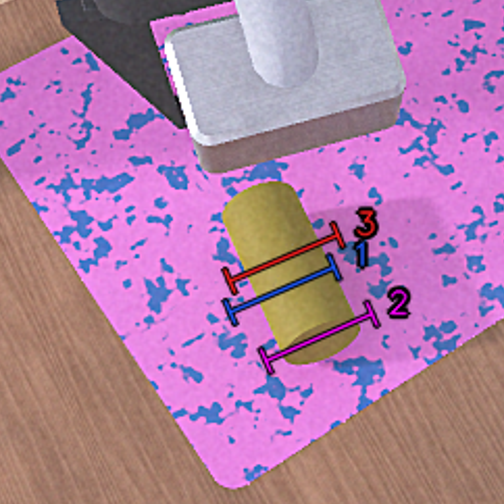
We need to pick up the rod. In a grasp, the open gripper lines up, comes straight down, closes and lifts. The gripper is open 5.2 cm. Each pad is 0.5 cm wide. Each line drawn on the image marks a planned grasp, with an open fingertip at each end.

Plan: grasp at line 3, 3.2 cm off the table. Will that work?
No.
